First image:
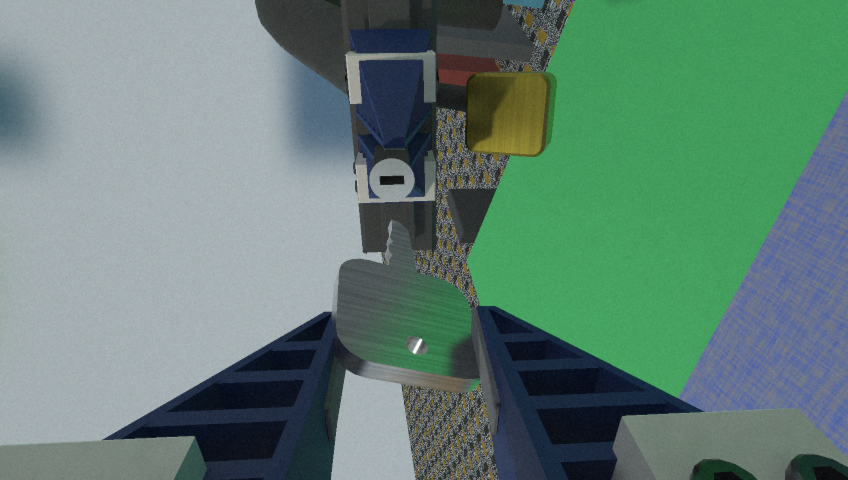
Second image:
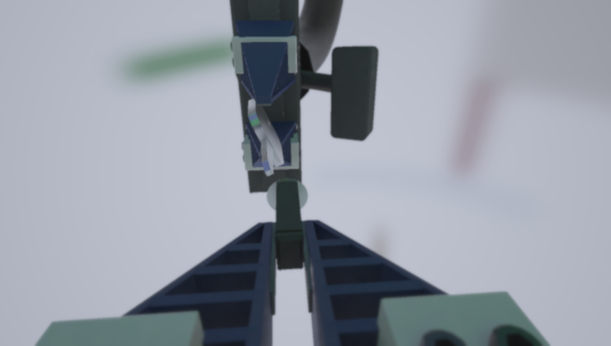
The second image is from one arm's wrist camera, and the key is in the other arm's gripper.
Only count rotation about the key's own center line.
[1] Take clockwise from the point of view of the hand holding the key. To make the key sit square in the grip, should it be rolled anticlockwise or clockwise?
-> Anticlockwise
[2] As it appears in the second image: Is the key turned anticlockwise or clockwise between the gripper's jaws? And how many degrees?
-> Anticlockwise, 22.9°
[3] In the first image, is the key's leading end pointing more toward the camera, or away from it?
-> Away
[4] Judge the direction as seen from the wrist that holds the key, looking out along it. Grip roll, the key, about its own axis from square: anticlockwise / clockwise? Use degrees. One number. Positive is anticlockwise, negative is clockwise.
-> -22.9
